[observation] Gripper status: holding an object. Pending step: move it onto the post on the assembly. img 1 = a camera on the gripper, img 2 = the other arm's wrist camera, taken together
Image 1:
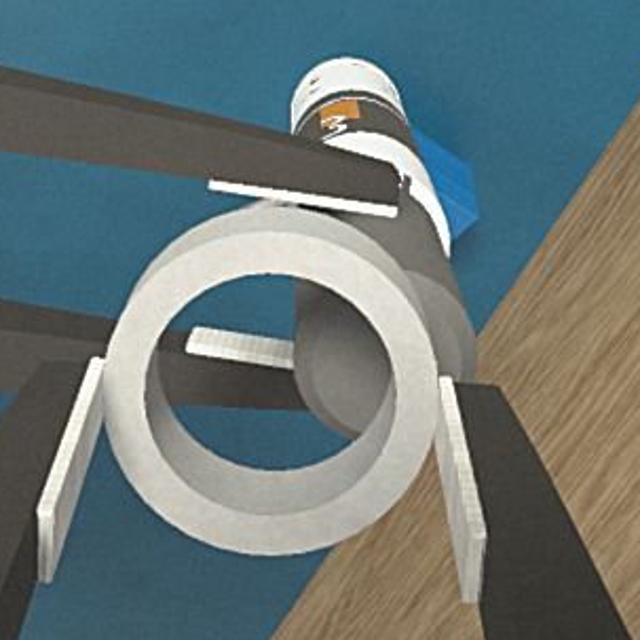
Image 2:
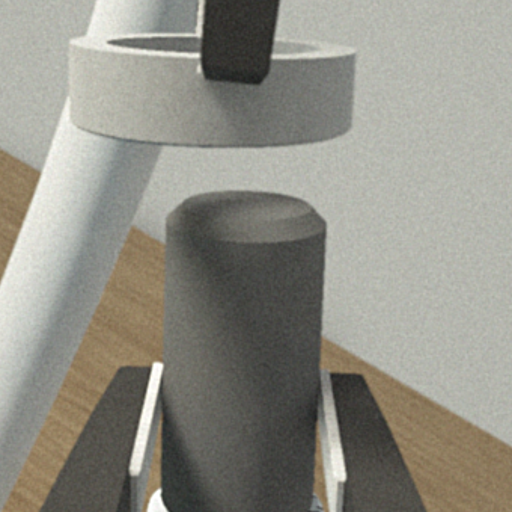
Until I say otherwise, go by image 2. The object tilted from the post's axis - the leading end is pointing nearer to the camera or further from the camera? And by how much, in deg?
further, 1 degree
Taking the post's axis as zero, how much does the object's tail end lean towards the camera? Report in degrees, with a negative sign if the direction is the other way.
+1
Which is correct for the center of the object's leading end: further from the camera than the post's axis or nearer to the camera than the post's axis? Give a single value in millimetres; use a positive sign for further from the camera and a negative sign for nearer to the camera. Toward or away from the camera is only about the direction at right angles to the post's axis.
-12.1
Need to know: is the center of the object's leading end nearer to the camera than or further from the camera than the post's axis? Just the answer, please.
nearer
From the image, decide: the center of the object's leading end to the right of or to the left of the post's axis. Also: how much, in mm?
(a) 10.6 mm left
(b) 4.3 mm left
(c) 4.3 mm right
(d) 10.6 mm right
b
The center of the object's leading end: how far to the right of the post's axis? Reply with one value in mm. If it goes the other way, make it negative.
-4.3
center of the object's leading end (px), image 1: (274, 358)
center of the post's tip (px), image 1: (386, 365)
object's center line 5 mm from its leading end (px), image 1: (272, 380)
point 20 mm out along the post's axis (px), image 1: (401, 456)
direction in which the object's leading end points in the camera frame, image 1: [0.00, -0.11, 0.99]
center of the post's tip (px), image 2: (247, 204)
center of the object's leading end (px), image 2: (212, 121)
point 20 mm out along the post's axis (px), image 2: (252, 40)
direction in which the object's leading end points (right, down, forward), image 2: [-0.04, 0.98, 0.17]
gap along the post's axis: 11.9 mm
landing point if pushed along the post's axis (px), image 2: (208, 229)
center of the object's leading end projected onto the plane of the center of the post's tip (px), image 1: (277, 313)
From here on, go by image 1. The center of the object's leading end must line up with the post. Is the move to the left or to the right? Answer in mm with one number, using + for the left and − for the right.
-11.2
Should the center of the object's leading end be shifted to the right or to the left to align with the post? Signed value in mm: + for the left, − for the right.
-11.2
